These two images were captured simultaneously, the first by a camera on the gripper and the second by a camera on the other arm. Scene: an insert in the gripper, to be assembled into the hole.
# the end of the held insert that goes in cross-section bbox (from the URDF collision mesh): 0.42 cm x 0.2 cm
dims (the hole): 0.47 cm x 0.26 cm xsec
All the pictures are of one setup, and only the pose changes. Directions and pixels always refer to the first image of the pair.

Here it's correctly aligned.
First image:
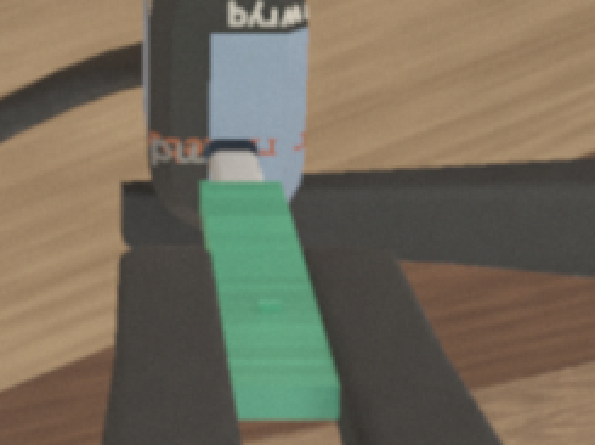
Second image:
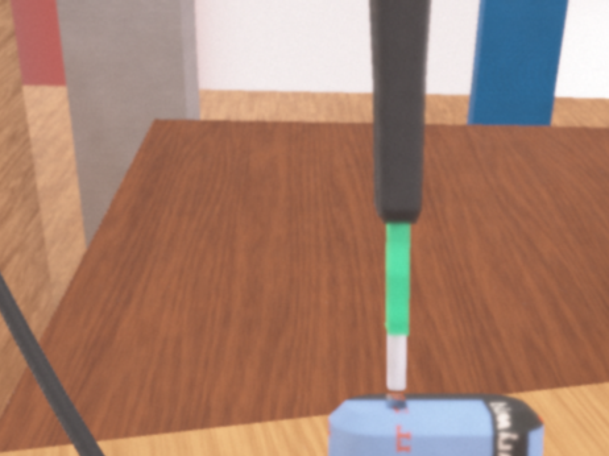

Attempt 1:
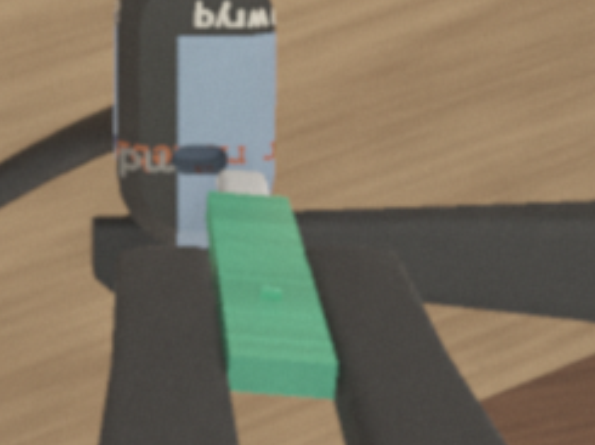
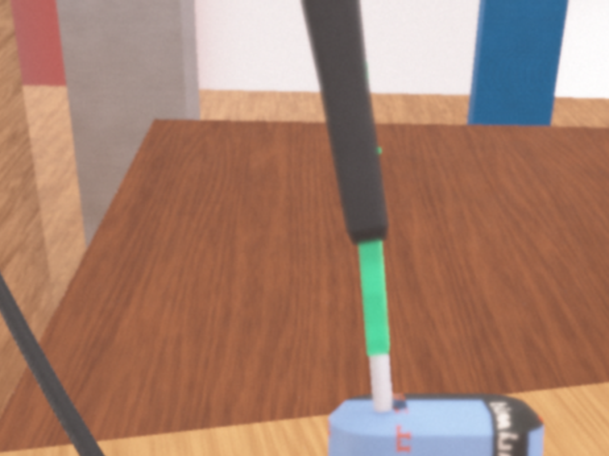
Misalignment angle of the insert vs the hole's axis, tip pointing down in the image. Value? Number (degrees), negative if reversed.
-5
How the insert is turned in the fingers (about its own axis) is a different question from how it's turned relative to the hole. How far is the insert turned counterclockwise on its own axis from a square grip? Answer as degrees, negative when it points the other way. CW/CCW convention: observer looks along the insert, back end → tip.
-4
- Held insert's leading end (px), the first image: [241, 181]
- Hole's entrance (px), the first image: [200, 160]
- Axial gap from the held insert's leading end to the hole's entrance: 1 mm

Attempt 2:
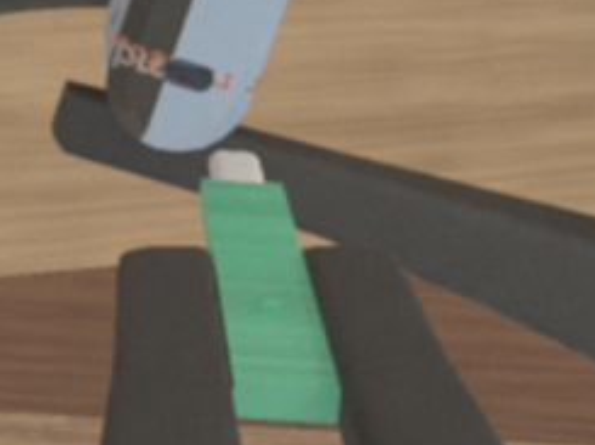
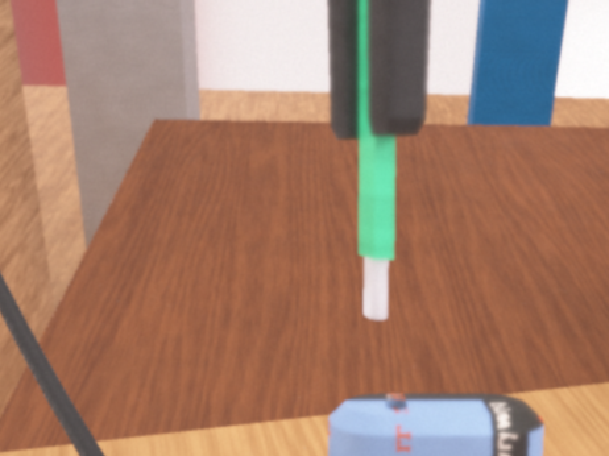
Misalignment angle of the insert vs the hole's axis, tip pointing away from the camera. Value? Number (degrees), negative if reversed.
0
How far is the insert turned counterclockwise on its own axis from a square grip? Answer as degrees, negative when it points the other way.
-4
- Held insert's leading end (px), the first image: [233, 162]
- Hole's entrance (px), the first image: [188, 75]
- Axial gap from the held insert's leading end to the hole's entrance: 11 mm

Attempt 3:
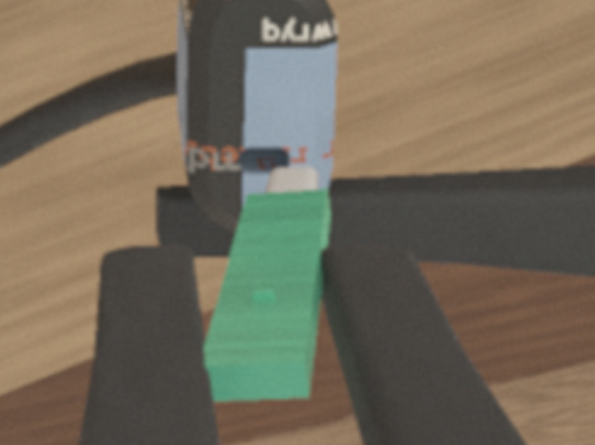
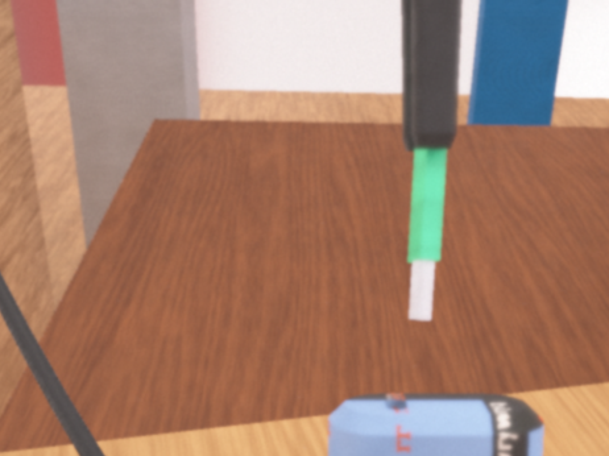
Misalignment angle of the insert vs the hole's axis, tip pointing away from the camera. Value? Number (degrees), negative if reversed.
6
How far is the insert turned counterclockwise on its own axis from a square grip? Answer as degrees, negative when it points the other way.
8
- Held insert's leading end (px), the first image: [293, 178]
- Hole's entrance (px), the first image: [264, 160]
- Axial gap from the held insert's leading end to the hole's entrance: 11 mm

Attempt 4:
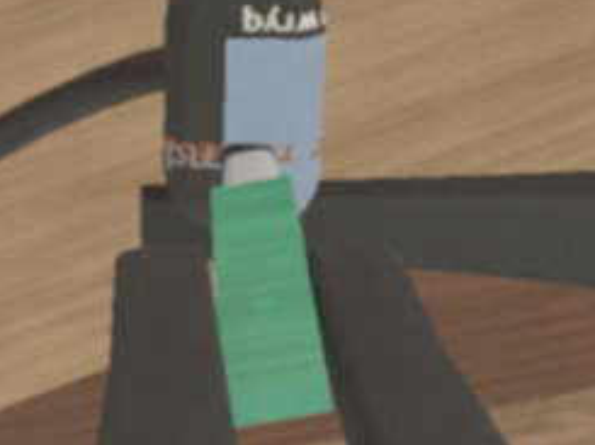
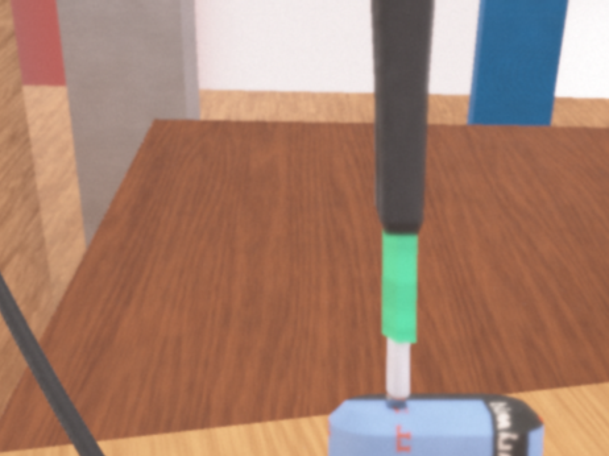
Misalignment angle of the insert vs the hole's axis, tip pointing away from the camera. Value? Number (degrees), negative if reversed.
0
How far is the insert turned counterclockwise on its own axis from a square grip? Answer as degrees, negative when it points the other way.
12
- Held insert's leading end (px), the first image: [249, 162]
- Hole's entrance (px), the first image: [246, 158]
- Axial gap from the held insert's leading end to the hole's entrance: 1 mm

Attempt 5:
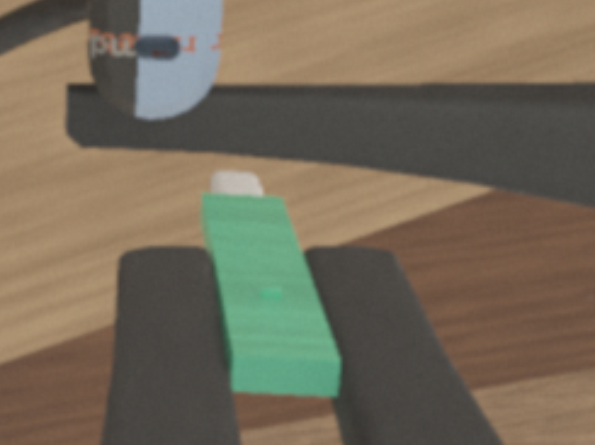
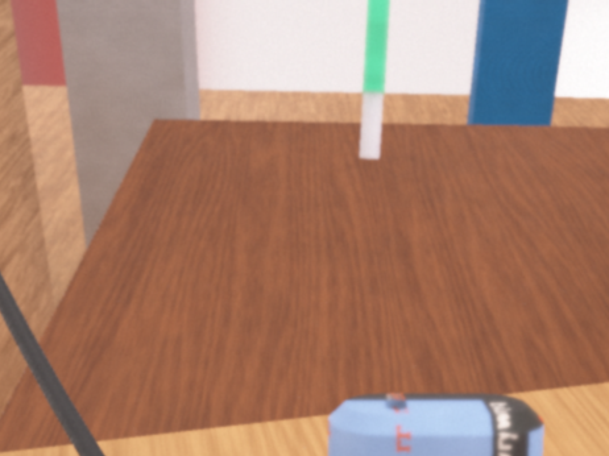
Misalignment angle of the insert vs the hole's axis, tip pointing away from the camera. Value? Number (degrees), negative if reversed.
3
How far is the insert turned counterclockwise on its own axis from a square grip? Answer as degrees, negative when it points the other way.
-3
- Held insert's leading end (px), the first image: [234, 183]
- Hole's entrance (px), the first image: [157, 47]
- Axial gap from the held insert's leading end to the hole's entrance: 29 mm
